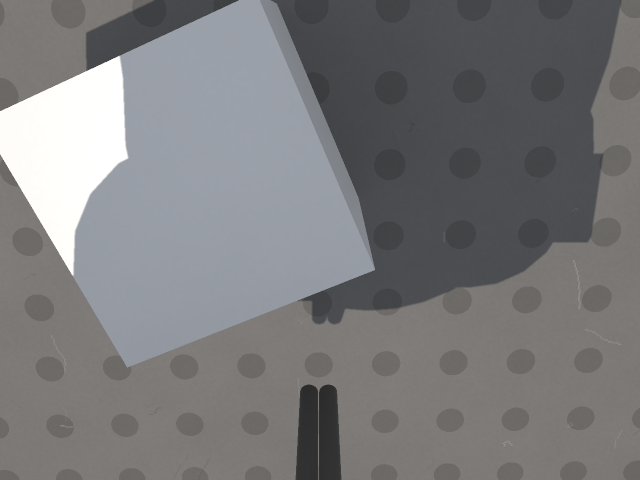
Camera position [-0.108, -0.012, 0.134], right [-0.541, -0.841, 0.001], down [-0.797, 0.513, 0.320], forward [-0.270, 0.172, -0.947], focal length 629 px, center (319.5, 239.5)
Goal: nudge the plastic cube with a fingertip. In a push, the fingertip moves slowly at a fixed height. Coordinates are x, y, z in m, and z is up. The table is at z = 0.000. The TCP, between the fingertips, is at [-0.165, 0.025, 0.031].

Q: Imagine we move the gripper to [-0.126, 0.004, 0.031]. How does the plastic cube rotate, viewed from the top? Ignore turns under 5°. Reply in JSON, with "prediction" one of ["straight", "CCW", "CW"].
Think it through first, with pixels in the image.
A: The push goes from [318, 406] to [299, 177].
In the image, it goes mostly up.
The center of mass is at [209, 167]. Projected to the push's height, it's at [200, 179].
The push's line passes right of the center of mass.
Pushing up, right of the center of mass, turns it counterclockwise.
Answer: {"prediction": "CCW"}
